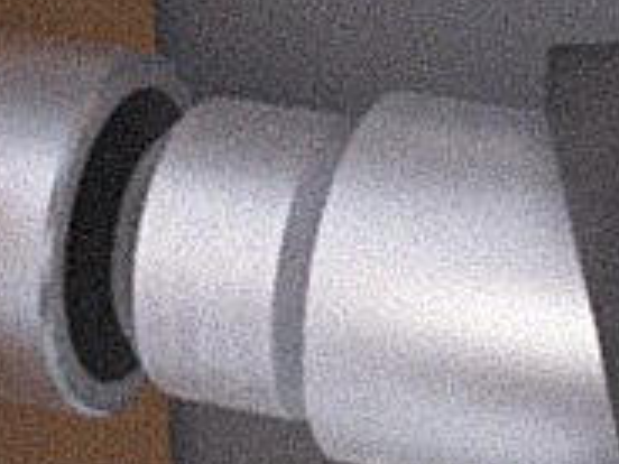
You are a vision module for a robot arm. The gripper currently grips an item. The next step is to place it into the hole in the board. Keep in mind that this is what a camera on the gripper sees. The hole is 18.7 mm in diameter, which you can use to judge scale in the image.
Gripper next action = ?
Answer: It's lined up and straight, so guide it straight in.
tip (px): (159, 239)
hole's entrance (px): (132, 236)
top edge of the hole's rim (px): (157, 87)
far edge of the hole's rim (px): (189, 245)
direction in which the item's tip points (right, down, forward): [-0.93, -0.17, 0.33]
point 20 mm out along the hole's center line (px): (439, 288)
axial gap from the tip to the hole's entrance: 0.0018 m
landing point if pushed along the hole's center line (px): (132, 235)
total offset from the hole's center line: 0.0000 m
